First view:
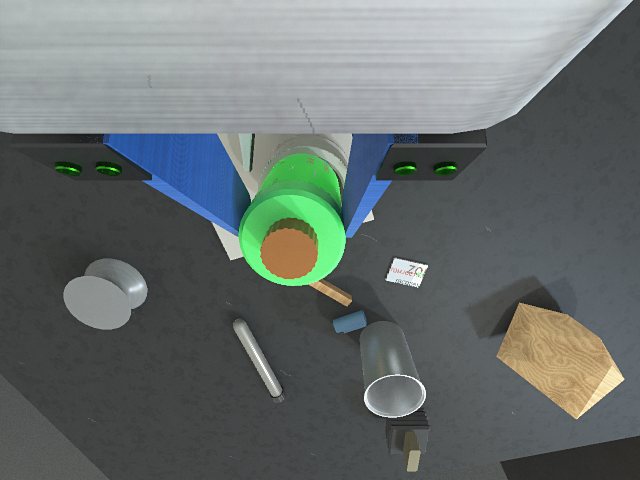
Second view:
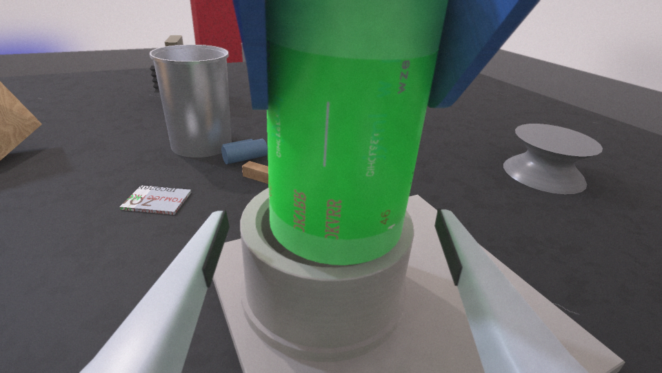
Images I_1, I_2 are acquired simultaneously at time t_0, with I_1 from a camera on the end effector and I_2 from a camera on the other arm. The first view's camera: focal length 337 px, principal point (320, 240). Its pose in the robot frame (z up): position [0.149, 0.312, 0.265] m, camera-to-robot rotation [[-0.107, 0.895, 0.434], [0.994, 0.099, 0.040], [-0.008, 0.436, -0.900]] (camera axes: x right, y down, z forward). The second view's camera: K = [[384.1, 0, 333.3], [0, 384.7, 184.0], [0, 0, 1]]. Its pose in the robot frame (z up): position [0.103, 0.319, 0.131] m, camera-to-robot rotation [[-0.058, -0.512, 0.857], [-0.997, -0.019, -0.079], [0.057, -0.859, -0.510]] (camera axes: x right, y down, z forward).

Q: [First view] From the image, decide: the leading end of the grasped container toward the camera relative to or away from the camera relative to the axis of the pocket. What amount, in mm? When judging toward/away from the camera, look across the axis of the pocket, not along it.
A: toward, 4 mm
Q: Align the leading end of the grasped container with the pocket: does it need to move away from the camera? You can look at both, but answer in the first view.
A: yes
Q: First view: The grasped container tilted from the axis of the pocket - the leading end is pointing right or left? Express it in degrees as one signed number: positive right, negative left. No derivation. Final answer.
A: 1
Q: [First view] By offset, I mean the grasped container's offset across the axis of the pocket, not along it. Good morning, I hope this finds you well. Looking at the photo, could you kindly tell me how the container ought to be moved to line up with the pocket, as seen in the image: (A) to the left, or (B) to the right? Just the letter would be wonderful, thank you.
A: B
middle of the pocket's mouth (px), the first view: (306, 195)
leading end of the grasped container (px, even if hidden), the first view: (302, 189)
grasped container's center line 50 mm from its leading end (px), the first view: (297, 216)
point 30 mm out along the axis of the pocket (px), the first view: (304, 211)
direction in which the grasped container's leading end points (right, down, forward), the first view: [0.02, -0.43, 0.90]
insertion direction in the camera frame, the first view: [0.01, -0.44, 0.90]
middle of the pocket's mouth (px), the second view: (328, 217)
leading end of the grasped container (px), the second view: (335, 223)
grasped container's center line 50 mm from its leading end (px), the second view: (347, 93)
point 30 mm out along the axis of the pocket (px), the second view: (332, 146)
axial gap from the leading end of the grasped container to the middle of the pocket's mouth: 0 mm
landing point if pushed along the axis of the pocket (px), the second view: (335, 224)
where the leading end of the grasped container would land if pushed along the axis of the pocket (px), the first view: (302, 189)
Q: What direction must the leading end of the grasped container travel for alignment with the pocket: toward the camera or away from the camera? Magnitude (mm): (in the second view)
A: away, 4 mm
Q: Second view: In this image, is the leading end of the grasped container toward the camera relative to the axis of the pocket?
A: yes
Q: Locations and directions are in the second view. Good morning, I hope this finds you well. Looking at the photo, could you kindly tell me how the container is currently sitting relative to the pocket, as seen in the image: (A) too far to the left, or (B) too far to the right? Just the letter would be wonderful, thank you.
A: B
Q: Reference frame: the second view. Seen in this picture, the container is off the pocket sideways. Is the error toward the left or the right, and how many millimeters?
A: Toward the right, 3 mm
